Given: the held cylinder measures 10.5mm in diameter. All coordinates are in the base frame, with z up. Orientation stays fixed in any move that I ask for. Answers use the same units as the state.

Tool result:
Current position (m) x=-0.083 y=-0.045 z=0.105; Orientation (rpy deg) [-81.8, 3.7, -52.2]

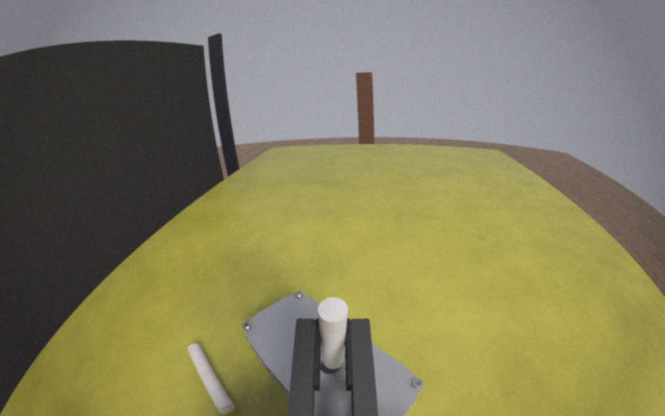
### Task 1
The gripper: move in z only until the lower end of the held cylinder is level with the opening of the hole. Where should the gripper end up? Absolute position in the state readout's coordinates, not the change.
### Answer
x=-0.083 y=-0.045 z=0.103

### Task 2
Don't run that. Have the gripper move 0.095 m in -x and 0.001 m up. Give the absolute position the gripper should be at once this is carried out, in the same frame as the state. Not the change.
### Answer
x=-0.178 y=-0.045 z=0.106
